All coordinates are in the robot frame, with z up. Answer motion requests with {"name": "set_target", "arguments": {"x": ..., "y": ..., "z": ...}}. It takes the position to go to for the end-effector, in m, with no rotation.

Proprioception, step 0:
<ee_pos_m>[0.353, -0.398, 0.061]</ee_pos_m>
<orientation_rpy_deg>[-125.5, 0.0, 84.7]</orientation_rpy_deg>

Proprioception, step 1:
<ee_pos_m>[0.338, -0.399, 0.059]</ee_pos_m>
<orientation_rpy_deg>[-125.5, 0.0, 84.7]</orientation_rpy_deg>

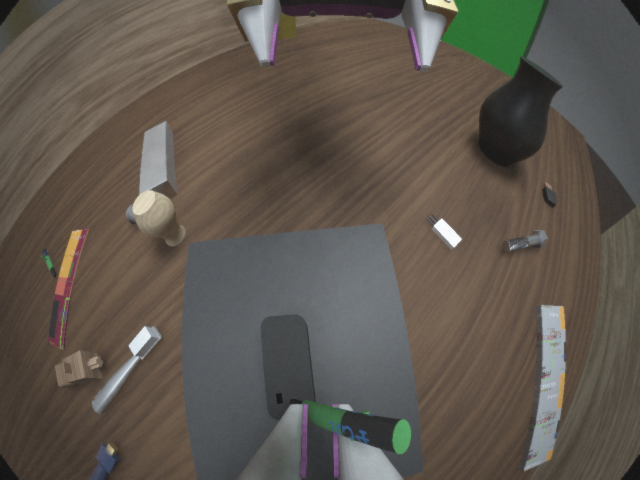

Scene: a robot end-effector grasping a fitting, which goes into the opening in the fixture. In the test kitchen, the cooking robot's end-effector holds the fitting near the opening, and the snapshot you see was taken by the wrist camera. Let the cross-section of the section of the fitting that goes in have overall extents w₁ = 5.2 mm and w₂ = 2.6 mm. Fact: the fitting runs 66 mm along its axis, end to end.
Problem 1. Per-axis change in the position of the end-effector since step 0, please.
[-0.015, -0.001, -0.002]
